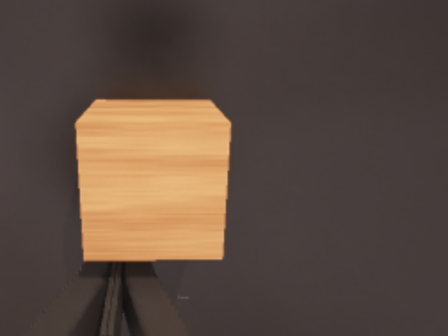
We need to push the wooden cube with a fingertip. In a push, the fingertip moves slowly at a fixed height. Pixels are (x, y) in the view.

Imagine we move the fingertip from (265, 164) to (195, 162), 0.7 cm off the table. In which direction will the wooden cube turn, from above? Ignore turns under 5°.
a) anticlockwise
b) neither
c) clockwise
b
